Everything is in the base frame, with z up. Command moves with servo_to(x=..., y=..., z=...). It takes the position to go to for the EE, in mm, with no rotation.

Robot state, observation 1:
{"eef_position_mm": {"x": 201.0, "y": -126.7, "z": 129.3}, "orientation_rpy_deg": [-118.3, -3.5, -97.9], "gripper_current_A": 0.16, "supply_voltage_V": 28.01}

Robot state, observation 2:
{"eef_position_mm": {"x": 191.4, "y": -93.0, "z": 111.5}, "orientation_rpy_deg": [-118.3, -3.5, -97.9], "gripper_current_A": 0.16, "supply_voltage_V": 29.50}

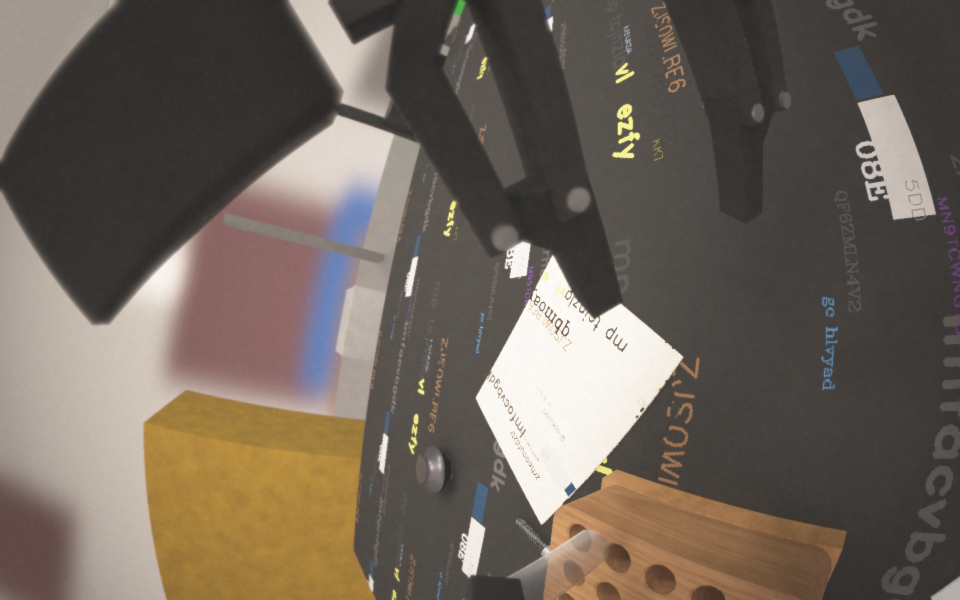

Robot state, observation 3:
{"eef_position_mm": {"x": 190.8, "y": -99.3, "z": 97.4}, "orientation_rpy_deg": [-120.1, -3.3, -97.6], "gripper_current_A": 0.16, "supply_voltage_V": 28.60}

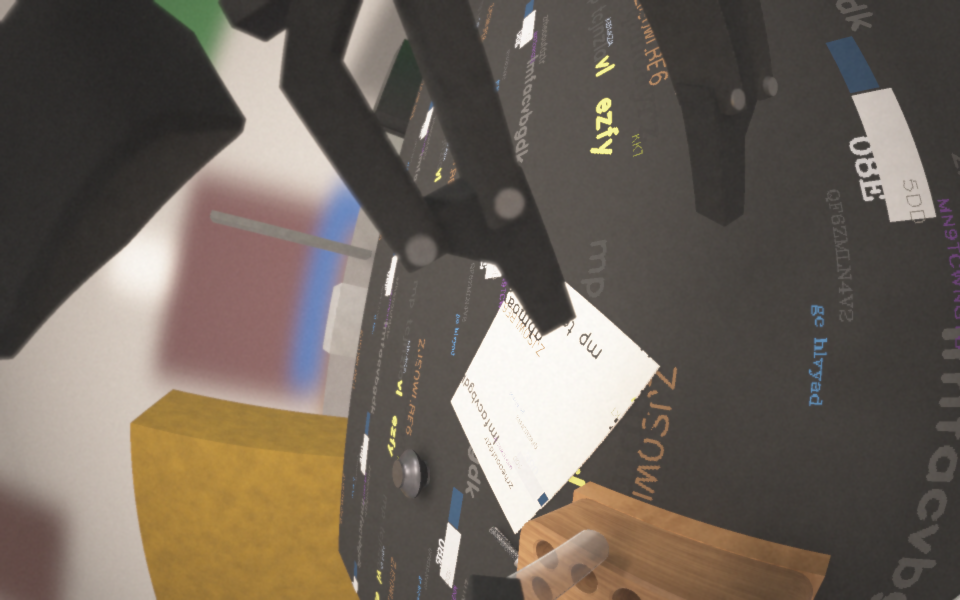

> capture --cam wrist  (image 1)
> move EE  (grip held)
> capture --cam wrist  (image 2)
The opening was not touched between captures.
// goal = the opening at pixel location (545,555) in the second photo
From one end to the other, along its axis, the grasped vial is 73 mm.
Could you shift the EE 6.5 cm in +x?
servo_to(x=255.8, y=-99.3, z=97.4)

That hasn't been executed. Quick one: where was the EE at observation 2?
{"x": 191.4, "y": -93.0, "z": 111.5}
